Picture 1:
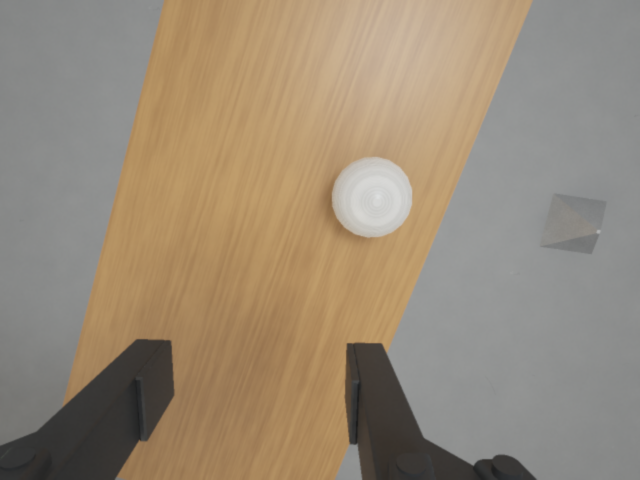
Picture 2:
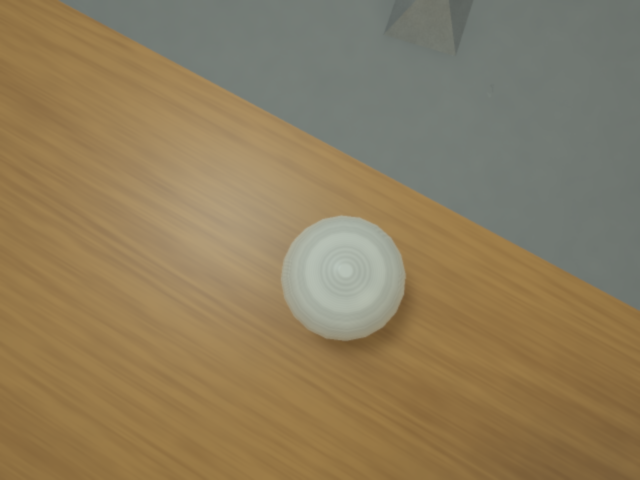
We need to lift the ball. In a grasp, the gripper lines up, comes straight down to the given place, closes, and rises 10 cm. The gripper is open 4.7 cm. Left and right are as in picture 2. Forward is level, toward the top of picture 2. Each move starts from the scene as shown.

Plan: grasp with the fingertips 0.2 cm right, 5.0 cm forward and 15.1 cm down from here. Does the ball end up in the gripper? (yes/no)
no

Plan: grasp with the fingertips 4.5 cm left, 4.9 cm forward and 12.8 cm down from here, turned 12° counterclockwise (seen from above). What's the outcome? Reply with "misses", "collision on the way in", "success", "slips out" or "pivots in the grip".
misses
